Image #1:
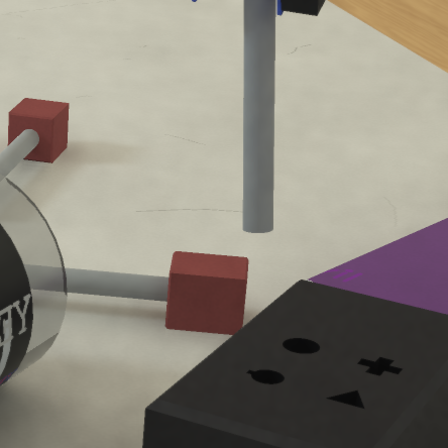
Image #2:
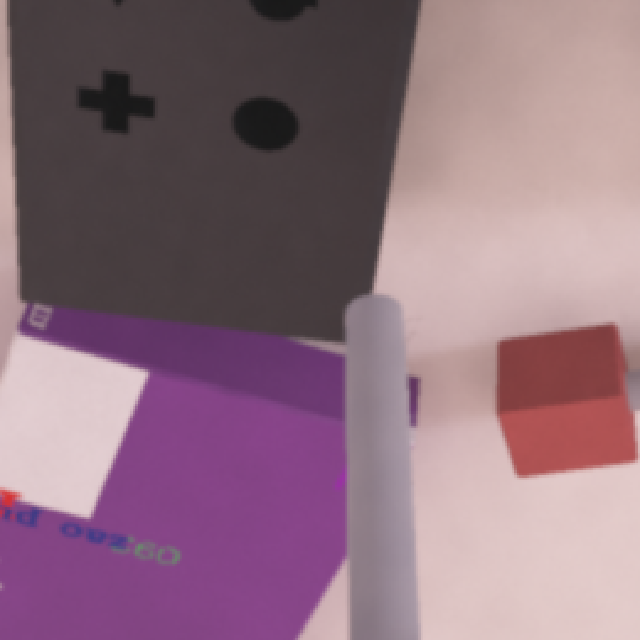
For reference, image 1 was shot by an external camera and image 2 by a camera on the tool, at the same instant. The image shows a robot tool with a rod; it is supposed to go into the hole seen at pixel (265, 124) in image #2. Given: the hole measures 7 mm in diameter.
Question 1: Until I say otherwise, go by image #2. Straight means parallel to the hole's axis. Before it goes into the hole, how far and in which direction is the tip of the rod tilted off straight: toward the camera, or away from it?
2.9° toward the camera
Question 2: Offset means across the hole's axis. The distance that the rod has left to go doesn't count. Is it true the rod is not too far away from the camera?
No
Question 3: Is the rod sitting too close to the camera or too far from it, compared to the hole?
Too far
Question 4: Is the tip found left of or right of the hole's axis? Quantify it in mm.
Right, 14 mm
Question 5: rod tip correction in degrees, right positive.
6.8
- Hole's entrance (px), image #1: [301, 345]
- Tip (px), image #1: [257, 229]
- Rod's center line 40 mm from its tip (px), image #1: [259, 16]
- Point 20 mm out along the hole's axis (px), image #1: [313, 246]
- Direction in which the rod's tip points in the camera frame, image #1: [0.03, 0.94, 0.33]
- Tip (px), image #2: [374, 314]
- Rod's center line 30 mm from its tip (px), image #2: [383, 590]
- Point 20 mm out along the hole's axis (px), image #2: [233, 252]
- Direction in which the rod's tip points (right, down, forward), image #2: [-0.10, -0.64, 0.76]
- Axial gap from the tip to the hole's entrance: 18 mm
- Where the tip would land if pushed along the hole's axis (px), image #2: [388, 197]
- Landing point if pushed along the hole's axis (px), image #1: [249, 315]
